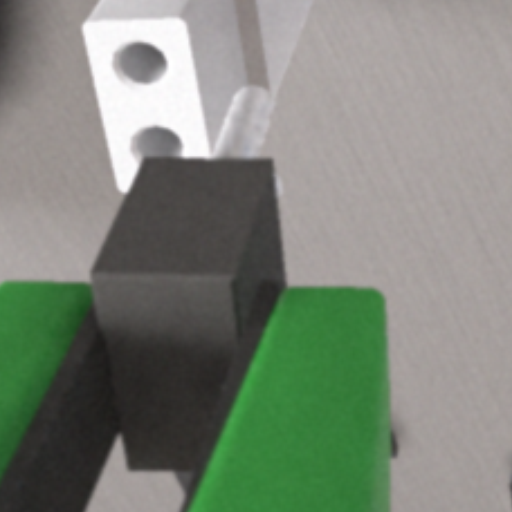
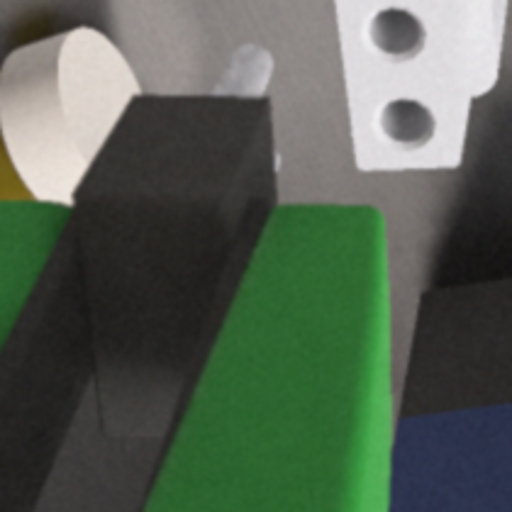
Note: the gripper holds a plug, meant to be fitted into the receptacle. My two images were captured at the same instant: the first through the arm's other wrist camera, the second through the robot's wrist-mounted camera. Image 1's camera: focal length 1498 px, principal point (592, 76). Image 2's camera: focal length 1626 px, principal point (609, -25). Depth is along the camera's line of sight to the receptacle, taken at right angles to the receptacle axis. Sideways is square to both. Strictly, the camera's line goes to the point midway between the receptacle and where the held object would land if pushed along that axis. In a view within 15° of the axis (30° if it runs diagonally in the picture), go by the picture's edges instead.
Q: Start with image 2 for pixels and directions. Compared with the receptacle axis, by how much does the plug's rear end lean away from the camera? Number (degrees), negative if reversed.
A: -3

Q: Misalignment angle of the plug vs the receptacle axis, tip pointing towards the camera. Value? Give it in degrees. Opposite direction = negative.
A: -3

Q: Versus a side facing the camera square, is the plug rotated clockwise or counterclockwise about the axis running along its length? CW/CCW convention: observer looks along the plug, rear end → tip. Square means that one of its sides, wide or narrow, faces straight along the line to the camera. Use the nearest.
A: counterclockwise

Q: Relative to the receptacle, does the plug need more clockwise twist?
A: No.

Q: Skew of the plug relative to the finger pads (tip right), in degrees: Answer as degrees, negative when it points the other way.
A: 0

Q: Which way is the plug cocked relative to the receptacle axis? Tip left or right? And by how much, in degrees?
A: right, 1 degree

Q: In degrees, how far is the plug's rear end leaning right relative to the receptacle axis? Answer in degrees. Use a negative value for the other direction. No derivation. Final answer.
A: -1

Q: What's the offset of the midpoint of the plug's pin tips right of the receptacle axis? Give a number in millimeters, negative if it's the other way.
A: -9.6

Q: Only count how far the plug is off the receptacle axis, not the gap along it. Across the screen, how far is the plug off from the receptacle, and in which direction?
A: 9.6 mm to the left
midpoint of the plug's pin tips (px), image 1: (259, 144)
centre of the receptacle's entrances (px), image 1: (150, 108)
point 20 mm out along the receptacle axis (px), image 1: (77, 244)
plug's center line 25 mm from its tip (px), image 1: (187, 353)
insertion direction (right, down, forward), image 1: [0.00, -0.47, 0.88]
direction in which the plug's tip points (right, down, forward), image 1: [0.00, -0.51, 0.86]
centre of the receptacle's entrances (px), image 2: (398, 79)
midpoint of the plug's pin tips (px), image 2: (256, 111)
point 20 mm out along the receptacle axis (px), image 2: (363, 222)
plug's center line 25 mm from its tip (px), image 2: (171, 297)
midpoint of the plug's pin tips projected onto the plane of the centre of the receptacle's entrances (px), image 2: (269, 76)
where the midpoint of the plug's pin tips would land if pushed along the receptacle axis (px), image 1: (272, 111)
